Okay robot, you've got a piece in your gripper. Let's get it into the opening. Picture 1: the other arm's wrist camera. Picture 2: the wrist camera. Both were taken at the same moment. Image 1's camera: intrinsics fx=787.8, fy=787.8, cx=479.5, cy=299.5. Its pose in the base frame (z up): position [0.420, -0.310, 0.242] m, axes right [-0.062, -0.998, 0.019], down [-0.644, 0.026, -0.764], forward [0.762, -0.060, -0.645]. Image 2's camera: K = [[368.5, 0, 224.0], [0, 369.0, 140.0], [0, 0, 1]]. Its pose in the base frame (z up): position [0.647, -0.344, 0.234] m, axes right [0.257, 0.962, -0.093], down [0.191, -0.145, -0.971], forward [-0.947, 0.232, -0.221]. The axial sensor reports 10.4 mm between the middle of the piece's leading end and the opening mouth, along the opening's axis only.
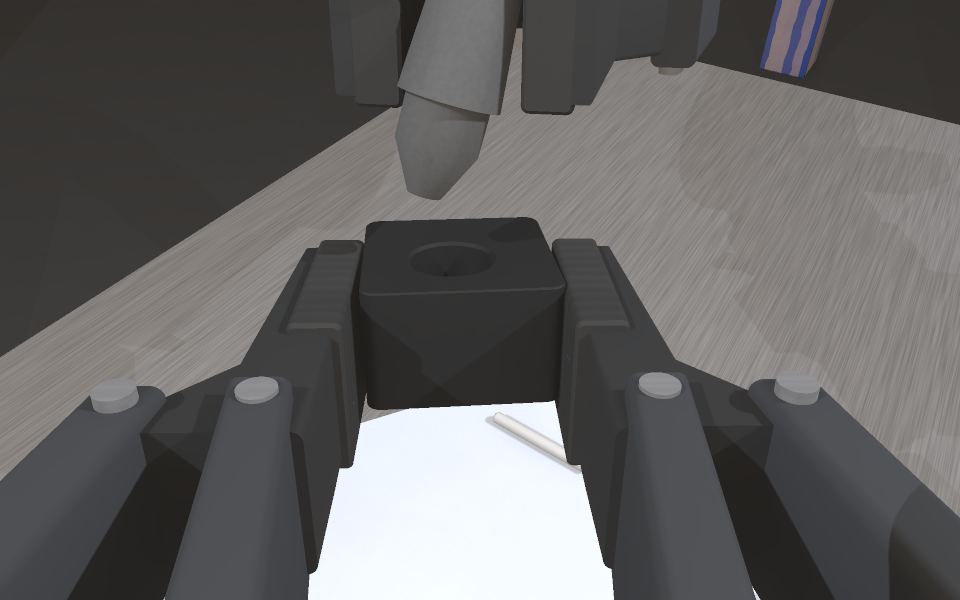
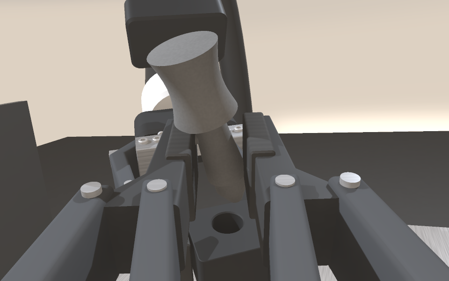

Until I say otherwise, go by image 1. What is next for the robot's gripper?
Tilt the piece's tail end 15.9 degrees to the left and 5.9 degrees nearer to the camera, pivoting on its tip. Move the piece 0.004 m to the right and 0.001 m further from the camera. Then slide it straight in.
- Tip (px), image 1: (424,194)
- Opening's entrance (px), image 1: (451,258)
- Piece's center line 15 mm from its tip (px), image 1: (451,91)
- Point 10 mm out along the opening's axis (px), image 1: (450,194)
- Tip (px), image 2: (235,197)
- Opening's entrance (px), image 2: (227,222)
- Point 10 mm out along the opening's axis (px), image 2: (226,201)
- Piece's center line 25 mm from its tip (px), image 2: (218,148)
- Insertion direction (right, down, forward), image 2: [0.03, 0.89, 0.45]
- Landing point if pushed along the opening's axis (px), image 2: (236,219)
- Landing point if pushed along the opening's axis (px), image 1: (426,260)
